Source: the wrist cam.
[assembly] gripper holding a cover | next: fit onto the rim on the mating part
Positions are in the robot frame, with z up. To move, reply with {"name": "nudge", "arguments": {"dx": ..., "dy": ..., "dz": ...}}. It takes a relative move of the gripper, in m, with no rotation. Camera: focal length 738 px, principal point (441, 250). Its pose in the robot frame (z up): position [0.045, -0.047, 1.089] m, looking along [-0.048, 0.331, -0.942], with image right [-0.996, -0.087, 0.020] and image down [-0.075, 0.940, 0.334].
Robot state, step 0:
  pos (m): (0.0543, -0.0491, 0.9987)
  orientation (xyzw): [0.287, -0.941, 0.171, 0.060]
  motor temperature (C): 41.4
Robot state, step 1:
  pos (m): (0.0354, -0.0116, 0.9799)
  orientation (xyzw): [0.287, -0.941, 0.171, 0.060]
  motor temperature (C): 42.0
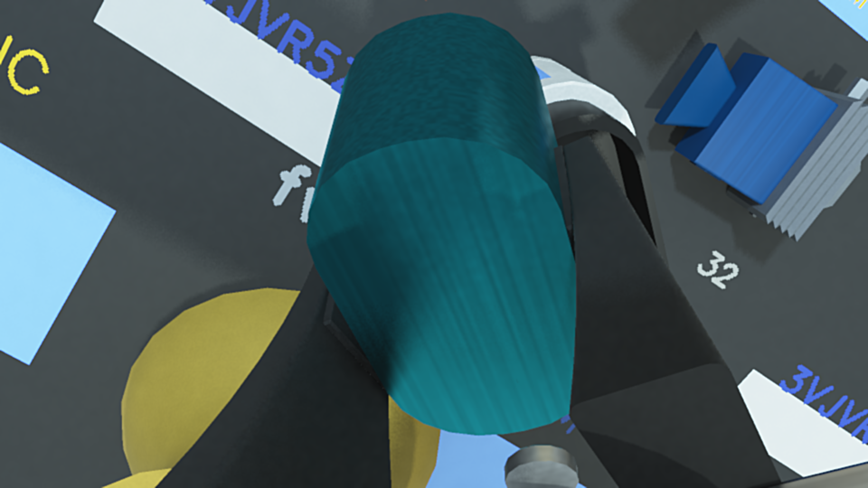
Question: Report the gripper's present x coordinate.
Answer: 0.0354
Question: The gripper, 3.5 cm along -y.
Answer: {"name": "nudge", "arguments": {"dx": 0.0000, "dy": -0.0350, "dz": 0.0000}}
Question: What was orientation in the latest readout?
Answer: [0.287, -0.941, 0.171, 0.060]
